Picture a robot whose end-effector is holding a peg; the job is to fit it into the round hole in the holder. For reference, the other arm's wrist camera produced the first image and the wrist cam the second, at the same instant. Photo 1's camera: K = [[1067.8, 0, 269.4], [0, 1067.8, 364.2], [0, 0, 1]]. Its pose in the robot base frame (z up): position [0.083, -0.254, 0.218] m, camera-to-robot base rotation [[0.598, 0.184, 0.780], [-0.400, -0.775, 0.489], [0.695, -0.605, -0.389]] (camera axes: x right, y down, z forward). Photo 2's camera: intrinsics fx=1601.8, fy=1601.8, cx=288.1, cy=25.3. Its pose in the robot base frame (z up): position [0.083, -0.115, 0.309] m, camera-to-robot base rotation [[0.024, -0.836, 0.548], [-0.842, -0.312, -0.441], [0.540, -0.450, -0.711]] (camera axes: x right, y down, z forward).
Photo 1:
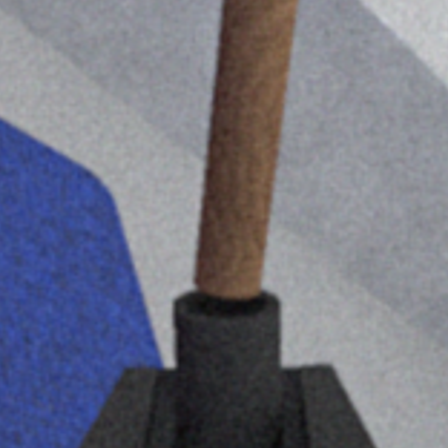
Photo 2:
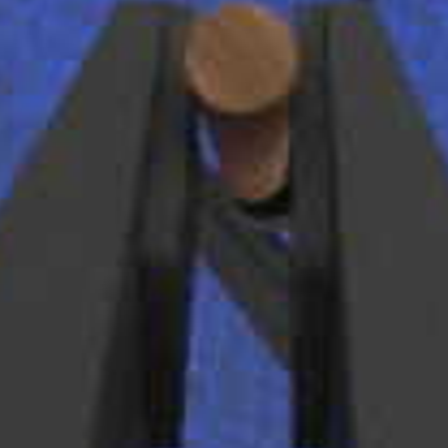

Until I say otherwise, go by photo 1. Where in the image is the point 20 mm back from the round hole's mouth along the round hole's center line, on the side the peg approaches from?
(222, 102)

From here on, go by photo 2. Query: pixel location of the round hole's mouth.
(267, 181)

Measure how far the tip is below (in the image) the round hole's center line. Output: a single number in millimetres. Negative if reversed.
-1.5

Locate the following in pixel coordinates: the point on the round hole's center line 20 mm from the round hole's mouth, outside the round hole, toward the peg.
(251, 186)

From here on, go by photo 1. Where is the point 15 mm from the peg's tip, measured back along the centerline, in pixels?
(243, 139)

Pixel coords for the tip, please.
(226, 286)

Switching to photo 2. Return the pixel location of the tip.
(252, 168)

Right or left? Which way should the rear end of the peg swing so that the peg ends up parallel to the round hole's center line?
Left

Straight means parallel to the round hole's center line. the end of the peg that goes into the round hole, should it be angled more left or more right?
right

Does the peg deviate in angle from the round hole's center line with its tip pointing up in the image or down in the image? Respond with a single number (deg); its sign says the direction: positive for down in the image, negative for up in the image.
6

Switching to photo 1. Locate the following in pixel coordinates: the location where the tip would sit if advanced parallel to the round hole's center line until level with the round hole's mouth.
(226, 296)

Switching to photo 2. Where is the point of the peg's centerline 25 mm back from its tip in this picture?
(250, 141)

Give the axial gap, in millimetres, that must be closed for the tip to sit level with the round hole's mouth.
1.1 mm

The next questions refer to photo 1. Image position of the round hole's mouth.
(226, 303)

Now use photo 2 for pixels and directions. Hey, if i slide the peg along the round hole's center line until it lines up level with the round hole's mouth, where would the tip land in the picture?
(253, 168)
